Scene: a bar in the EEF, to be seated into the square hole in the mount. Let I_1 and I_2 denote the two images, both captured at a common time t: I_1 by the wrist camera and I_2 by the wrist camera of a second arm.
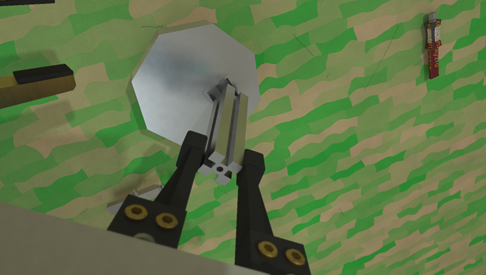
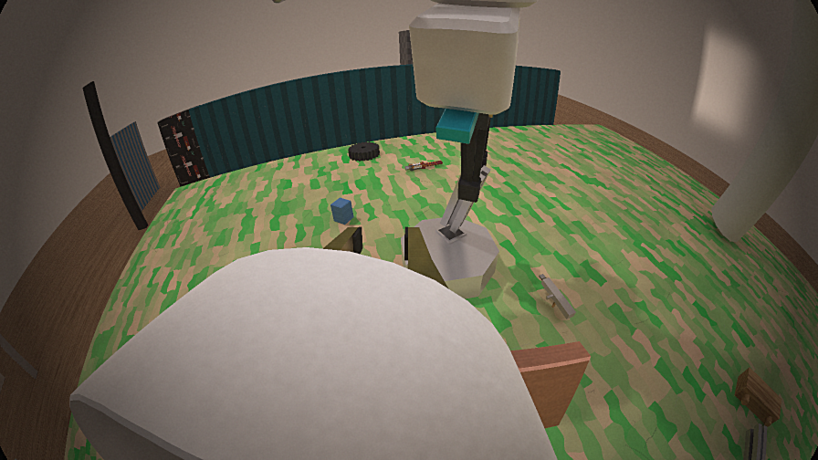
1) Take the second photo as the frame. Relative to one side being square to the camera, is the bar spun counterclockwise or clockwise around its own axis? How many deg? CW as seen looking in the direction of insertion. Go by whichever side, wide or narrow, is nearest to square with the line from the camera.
Clockwise, 10°
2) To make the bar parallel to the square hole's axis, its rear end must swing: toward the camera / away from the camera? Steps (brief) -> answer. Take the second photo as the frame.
Tip at x=451, y=222
20 mm back along its center line: x=458, y=208
If it were straight, that would be at x=453, y=202
The difference has a component of 4.1 px toward the camera
At about 0.7 px/mm, that's 4.1 / 0.7 = 5.9 mm
Its rear end leans asin(5.9 / 20) = 17° that way, so its tip points away from the camera
Final answer: Away
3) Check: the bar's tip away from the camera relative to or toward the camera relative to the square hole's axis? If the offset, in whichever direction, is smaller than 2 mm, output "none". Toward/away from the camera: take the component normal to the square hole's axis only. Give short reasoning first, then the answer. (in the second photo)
The second photo: tip at x=451, y=222, square hole at x=451, y=231
The first photo: tip at x=231, y=98, square hole at x=223, y=95
Let g be the gap along the axis, d the offset away from the second photo's camera, and s the offset to the right in the second photo
s ≈ 0.1 mm
In the second photo it looks 7.3 mm out along the axis: 0.79 g + 0.61 d = 7.3
In the first photo it looks 2.1 mm across the axis (right is positive): 0.74 d - 0.67 s = 2.1
Solving: g = 7.0 mm, d = 2.9 mm
Final answer: Away
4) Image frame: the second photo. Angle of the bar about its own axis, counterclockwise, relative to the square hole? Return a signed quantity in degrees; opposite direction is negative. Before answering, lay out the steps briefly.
Across its tip, its midline runs from x=444, y=217 to x=459, y=227
Matched to the square hole, that would run from x=447, y=215 to x=457, y=229
So it's rolled about 24° counterclockwise
Final answer: 24
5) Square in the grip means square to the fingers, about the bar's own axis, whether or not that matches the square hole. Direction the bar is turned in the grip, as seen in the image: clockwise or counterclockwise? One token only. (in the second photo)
clockwise
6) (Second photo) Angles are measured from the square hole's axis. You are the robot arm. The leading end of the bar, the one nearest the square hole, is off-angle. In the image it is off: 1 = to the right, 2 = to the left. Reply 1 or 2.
2
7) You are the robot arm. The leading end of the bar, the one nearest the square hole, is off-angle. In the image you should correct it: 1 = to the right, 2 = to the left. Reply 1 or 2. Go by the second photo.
1
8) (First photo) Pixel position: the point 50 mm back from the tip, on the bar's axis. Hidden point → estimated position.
x=222, y=151
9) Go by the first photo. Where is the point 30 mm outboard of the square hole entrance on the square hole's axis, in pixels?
x=236, y=111
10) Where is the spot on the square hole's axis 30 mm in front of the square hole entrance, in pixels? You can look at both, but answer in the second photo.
x=453, y=200
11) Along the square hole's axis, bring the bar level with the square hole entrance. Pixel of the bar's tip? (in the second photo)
x=451, y=229
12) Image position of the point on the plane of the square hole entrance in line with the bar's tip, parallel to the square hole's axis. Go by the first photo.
x=228, y=95
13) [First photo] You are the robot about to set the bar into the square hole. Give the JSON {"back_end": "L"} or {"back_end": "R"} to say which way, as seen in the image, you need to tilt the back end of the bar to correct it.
{"back_end": "R"}
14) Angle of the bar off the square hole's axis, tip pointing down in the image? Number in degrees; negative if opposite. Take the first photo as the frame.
-11
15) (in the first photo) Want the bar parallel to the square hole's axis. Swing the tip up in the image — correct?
No
